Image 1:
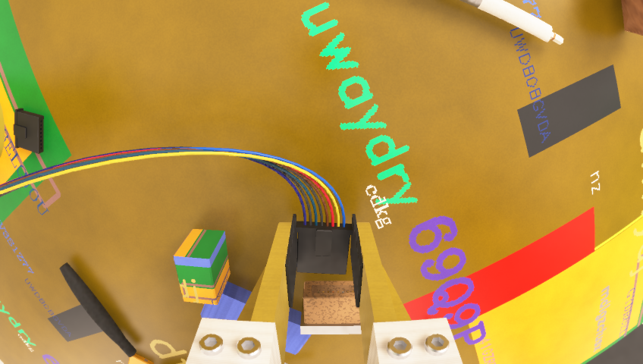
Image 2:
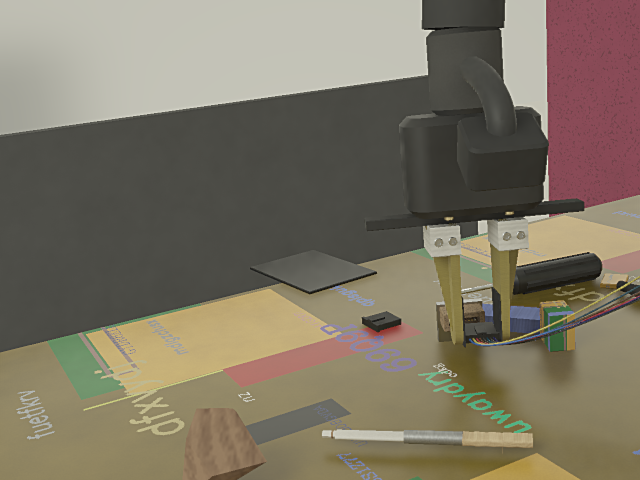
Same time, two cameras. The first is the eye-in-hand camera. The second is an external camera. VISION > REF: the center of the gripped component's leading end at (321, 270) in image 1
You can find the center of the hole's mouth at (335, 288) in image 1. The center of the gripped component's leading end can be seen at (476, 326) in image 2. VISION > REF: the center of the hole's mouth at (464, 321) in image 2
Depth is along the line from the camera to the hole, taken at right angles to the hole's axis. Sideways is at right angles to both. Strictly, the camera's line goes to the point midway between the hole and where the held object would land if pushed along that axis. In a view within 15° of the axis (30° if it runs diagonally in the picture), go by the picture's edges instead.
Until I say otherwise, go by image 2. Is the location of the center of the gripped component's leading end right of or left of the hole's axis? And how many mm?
right, 5.3 mm
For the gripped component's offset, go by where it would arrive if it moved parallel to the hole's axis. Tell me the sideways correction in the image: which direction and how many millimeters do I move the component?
Left, 5.3 mm
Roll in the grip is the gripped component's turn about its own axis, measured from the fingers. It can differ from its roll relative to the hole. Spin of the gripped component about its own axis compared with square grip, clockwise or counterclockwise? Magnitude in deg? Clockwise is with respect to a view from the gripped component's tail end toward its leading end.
0°
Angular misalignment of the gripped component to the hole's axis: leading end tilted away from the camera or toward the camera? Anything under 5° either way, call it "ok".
ok
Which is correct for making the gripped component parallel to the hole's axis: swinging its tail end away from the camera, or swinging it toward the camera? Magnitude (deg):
away, 2°
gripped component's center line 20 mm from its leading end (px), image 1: (324, 225)
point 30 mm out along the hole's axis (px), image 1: (337, 223)
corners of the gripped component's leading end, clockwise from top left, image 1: (297, 266), (345, 268), (346, 275), (296, 272)
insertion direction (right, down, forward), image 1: [0.00, 0.94, 0.35]
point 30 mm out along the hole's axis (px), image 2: (474, 340)
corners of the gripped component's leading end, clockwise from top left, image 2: (461, 323), (492, 321), (492, 328), (461, 330)
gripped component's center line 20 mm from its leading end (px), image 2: (482, 338)
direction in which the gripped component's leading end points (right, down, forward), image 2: [0.03, -0.26, 0.96]
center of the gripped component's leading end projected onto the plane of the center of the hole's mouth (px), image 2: (473, 320)
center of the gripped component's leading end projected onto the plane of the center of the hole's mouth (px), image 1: (321, 289)
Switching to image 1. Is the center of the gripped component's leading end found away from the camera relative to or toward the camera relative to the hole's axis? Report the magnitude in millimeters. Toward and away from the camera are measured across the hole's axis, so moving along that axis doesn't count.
toward, 0.2 mm
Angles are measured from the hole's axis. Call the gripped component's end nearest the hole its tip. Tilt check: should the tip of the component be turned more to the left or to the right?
right
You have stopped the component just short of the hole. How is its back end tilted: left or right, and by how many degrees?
Right, 3°
